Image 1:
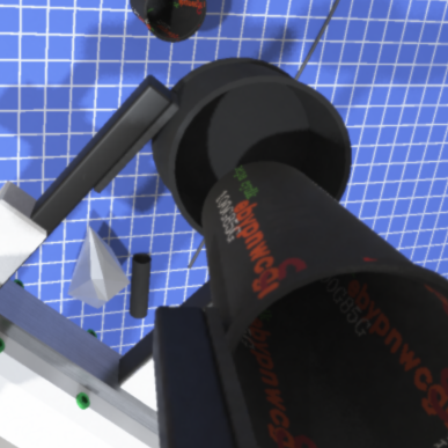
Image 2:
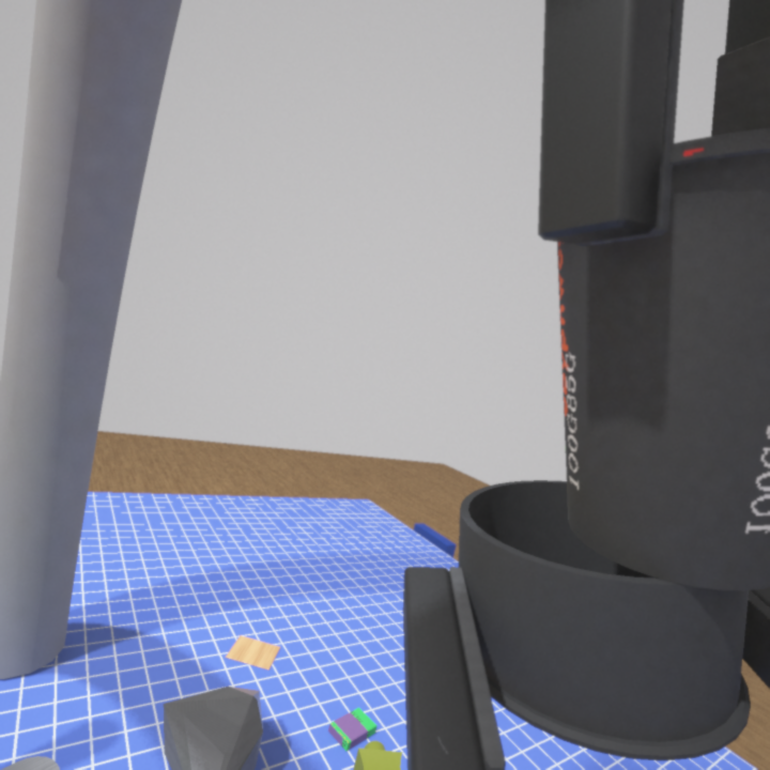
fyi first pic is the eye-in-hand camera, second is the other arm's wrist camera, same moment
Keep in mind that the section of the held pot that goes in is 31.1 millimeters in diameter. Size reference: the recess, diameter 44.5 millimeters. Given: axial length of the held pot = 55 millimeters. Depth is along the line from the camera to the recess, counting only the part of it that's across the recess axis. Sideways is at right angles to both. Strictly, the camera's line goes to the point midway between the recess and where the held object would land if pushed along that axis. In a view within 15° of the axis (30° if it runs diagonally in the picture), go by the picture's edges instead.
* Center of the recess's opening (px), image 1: [260, 167]
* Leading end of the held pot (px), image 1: [261, 216]
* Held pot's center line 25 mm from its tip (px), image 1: [293, 273]
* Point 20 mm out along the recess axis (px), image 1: [290, 198]
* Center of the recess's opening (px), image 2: [588, 518]
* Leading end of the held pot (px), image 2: [668, 534]
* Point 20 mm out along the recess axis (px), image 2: [594, 412]
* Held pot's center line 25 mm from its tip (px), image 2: [683, 385]
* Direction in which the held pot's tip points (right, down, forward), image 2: [0.01, 0.99, 0.16]
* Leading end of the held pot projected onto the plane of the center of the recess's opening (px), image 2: [668, 541]
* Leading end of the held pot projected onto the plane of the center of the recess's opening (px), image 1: [260, 214]
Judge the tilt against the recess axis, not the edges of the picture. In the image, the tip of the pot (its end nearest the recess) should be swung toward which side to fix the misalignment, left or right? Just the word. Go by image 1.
left
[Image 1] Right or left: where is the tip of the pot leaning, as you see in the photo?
right
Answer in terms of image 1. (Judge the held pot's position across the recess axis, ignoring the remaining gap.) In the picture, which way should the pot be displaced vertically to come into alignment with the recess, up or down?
Up
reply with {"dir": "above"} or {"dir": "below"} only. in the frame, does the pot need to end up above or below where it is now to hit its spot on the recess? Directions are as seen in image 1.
{"dir": "above"}
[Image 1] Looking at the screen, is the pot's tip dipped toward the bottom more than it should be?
No
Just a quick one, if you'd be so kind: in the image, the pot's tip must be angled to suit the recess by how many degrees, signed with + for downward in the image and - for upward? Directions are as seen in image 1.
+2°
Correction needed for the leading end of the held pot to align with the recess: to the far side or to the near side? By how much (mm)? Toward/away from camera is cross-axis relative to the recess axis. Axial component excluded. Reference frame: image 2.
5 mm to the far side
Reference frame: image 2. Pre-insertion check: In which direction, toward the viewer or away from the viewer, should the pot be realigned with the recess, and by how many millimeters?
Away from the viewer, 5 mm
